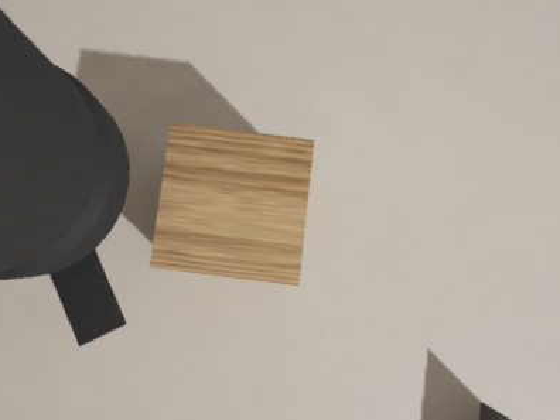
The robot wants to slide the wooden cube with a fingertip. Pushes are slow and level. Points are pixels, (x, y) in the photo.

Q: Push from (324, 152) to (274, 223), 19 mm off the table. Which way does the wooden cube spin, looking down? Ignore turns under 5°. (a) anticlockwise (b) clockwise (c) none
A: b
